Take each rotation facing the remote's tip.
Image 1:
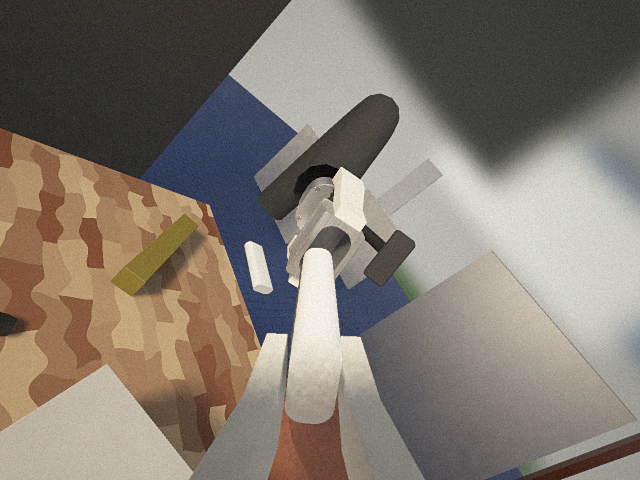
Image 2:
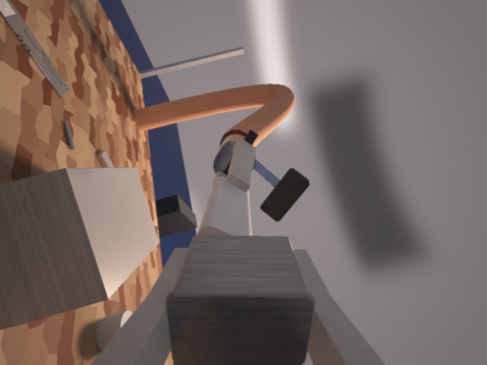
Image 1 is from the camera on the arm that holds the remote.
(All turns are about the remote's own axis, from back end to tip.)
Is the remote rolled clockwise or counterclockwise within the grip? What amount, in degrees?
Counterclockwise, 4 deg

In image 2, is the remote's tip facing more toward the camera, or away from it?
Toward
